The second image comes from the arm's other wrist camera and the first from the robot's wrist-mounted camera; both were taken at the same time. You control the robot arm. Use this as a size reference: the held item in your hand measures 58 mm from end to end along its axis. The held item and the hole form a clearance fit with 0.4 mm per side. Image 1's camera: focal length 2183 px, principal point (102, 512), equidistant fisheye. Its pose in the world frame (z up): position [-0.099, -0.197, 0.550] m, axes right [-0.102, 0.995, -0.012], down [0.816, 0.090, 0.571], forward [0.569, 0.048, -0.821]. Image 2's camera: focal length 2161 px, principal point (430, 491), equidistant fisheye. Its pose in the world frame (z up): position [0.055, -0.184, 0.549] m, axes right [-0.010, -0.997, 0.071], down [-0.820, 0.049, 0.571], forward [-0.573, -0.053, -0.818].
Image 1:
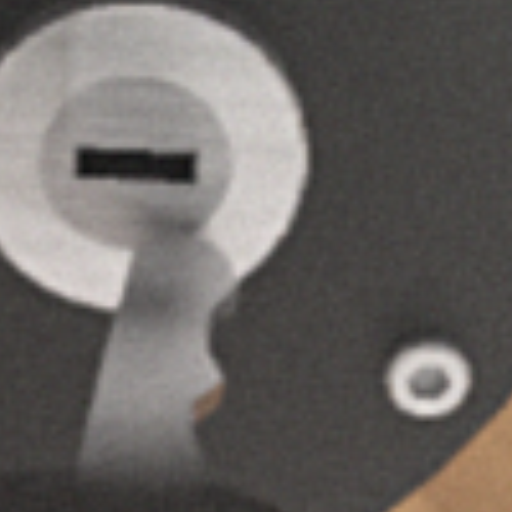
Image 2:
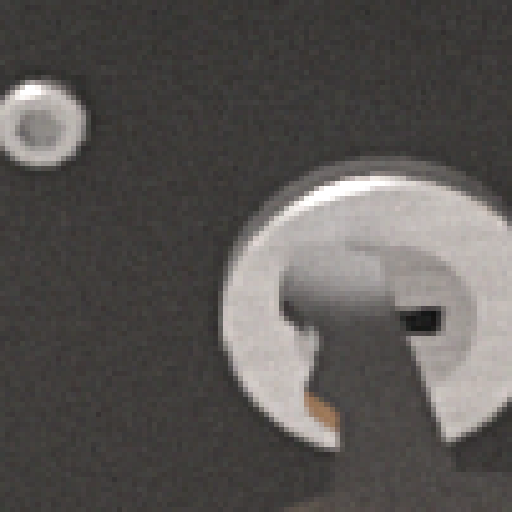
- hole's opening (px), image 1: (135, 164)
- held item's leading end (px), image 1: (192, 249)
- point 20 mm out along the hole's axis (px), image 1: (136, 297)
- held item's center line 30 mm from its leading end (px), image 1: (146, 466)
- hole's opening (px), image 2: (385, 324)
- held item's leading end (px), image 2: (318, 257)
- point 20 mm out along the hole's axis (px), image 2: (400, 467)
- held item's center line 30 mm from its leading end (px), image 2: (387, 473)
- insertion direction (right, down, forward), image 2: [-0.07, -0.57, 0.82]
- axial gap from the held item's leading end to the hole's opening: 0.3 mm
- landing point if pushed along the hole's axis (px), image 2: (318, 255)
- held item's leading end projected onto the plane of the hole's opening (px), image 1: (191, 247)
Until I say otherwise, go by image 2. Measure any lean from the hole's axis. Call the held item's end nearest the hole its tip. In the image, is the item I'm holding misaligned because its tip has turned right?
No
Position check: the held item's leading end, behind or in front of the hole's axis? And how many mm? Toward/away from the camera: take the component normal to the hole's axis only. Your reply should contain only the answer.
in front, 6.6 mm
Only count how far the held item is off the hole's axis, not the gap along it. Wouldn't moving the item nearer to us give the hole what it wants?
No
